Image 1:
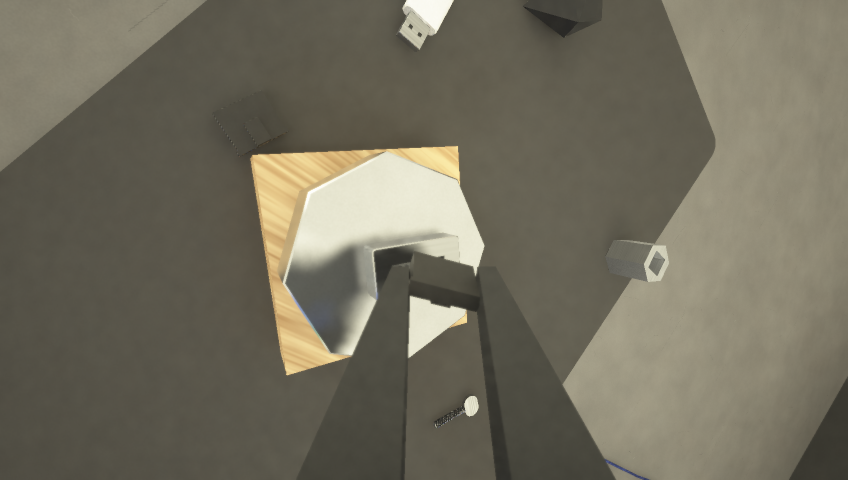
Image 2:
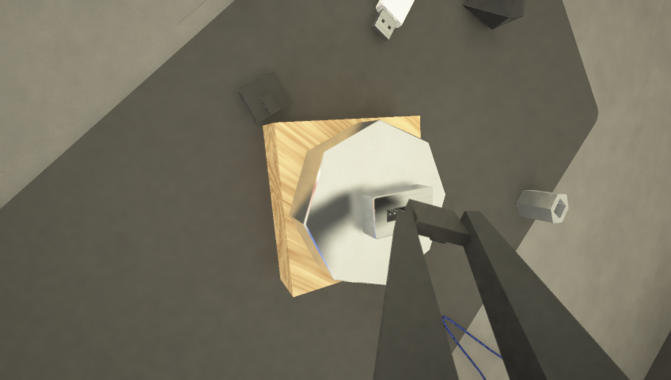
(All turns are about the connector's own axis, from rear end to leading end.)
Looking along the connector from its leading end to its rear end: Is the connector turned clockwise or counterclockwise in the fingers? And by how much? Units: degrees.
counterclockwise, 17°
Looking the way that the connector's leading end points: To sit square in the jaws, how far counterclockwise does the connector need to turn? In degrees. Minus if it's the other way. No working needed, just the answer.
17
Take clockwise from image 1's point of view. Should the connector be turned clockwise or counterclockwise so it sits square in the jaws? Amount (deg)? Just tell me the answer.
counterclockwise, 17°
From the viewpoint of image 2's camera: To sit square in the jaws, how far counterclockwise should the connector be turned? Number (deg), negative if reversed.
17
